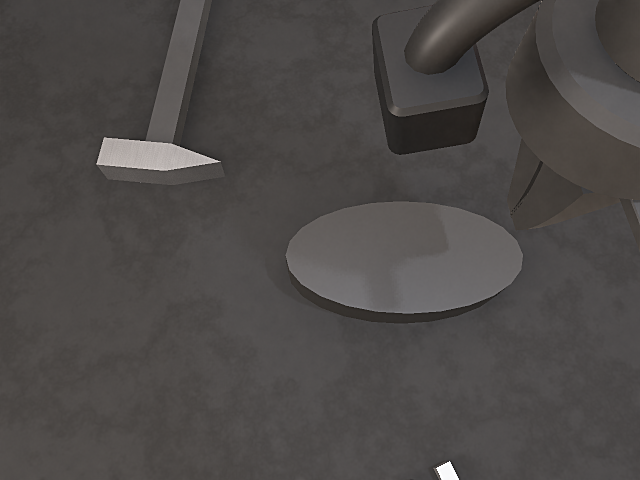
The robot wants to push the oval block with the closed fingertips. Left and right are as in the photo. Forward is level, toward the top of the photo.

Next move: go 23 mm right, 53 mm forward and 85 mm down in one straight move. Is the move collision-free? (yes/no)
yes
